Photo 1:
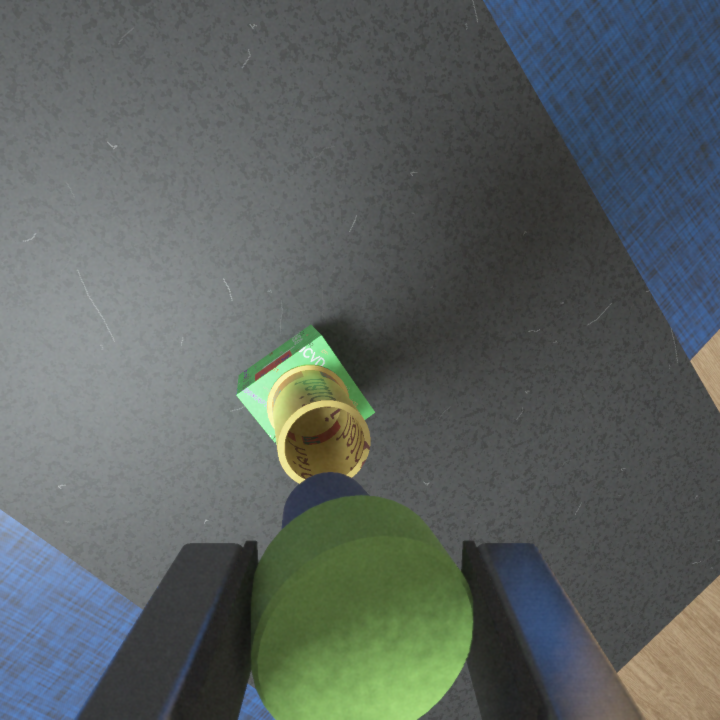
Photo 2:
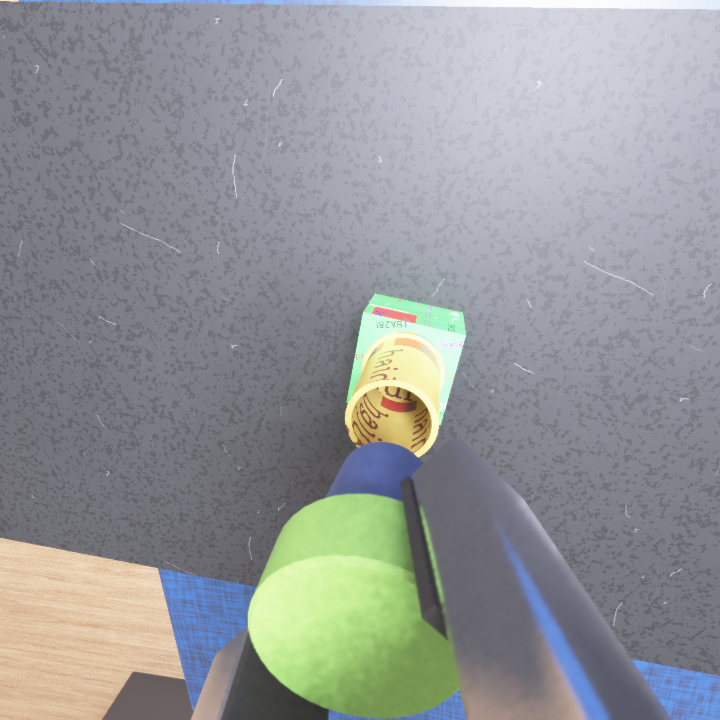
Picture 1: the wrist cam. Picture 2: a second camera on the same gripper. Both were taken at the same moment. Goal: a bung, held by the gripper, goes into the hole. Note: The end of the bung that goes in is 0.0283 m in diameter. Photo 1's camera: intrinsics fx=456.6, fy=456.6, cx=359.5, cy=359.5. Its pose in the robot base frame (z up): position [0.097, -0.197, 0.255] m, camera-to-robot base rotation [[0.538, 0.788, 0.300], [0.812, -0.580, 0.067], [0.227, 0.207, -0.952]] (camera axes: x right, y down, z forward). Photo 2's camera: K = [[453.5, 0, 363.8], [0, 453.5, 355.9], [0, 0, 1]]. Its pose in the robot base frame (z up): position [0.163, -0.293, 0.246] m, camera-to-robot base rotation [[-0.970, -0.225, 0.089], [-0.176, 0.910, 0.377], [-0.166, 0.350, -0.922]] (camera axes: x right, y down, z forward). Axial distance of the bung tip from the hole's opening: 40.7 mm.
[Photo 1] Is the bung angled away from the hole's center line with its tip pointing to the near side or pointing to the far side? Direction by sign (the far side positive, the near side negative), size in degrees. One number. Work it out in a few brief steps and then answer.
Tip at (326, 513)
30 mm back along its center line: (350, 585)
If it were straight, that would be at (349, 590)
The difference has a component of 4.2 px to the near side
At about 4.12 px/mm, that's 4.2 / 4.12 = 1.0 mm
Its back end leans asin(1.0 / 30) = 2° that way, so its tip points to the far side
=> 2

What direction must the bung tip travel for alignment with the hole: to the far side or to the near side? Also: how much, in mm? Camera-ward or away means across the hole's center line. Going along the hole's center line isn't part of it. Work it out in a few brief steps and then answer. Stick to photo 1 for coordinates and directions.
Photo 1: tip at (326, 513), hole at (325, 445)
Photo 2: tip at (384, 479), hole at (391, 422)
Let g be the gap along the axis, d the offset away from photo 1's camera, and s the offset to the right in photo 1
s ≈ -6.3 mm
In photo 1 it looks 16.6 mm out along the axis: 0.41 g + 0.91 d + 0.04 s = 16.6
In photo 2 it looks 14.8 mm out along the axis: 0.49 g - 0.25 d + 0.83 s = 14.8
Solving: g = 40.9 mm, d = 0.1 mm
=> 0.1 mm to the near side
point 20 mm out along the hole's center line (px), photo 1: (335, 470)
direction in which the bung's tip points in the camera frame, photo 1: [-0.23, -0.17, 0.96]
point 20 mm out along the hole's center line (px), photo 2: (383, 453)
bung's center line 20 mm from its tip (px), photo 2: (375, 535)
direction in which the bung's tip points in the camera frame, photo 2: [0.14, -0.38, 0.91]
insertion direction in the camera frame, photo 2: [0.17, -0.35, 0.92]
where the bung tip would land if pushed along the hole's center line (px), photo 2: (399, 408)
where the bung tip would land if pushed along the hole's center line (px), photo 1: (308, 452)
